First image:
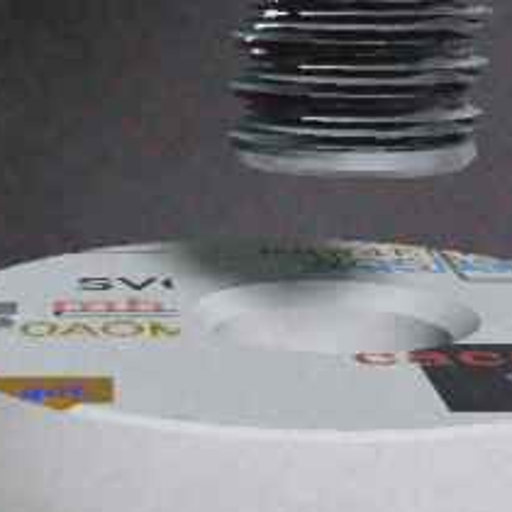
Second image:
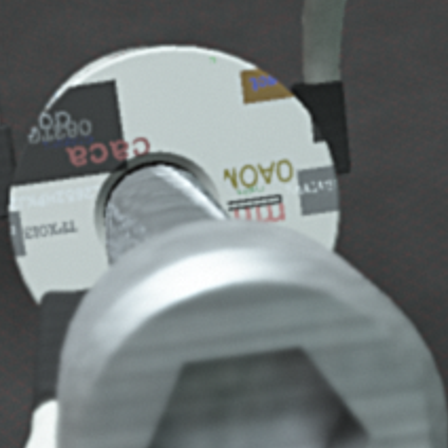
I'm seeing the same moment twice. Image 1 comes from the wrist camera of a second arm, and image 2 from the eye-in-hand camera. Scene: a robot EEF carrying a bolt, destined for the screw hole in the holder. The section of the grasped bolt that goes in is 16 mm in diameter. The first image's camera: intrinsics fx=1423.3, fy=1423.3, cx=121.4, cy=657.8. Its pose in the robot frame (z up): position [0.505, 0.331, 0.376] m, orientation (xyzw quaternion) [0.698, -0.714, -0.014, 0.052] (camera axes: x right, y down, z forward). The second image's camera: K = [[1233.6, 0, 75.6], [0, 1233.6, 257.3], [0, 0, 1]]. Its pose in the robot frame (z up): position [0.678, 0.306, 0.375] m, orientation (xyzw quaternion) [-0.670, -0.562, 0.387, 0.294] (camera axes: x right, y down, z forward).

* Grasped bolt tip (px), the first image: (350, 159)
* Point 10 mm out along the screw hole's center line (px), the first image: (344, 156)
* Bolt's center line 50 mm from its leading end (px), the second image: (188, 290)
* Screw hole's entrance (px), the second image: (158, 215)
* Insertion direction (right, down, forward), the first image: [0.00, 0.88, 0.47]
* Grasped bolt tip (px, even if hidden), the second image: (159, 219)
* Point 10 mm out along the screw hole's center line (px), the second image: (162, 225)
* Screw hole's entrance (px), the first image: (333, 313)
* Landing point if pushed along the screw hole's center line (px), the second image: (155, 210)
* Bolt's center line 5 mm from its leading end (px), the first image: (357, 74)
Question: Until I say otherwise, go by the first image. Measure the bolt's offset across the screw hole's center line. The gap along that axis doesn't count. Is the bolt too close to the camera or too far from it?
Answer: Too close
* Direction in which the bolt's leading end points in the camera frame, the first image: [0.00, 0.89, 0.46]
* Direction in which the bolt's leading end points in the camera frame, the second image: [0.01, -0.17, 0.98]
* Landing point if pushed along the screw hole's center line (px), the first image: (339, 316)
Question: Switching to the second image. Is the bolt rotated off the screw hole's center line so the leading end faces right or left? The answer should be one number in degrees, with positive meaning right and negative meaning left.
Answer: 0
